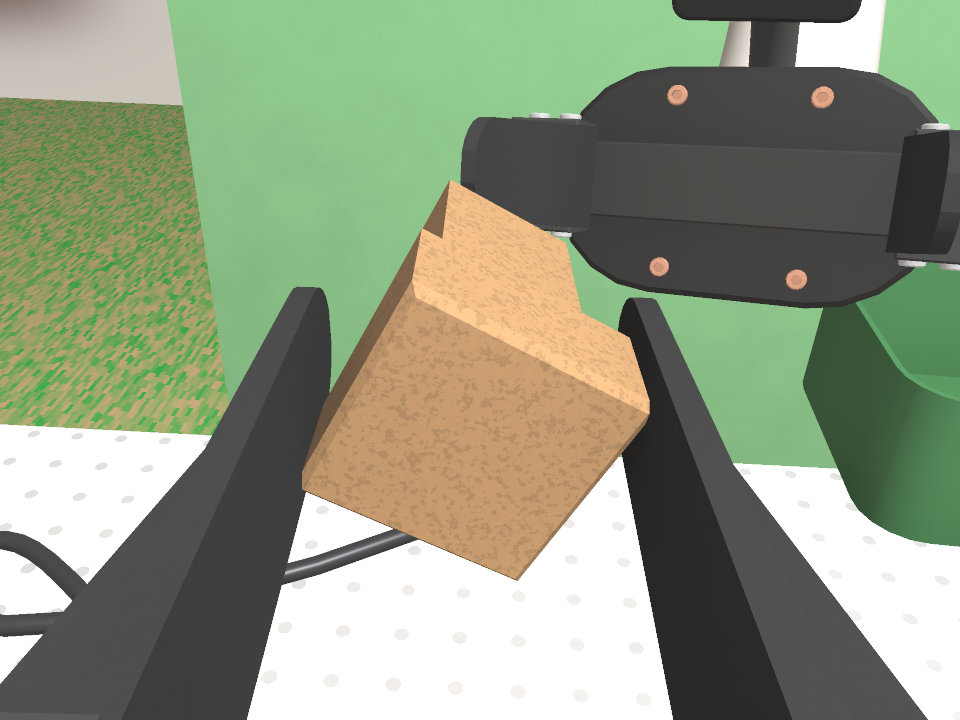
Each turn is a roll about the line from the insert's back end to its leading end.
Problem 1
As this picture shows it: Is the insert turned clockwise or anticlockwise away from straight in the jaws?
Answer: clockwise

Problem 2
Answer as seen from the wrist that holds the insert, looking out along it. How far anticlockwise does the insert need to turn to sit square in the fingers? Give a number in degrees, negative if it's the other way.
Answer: 28

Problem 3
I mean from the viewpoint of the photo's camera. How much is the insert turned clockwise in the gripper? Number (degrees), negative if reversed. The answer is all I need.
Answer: 28
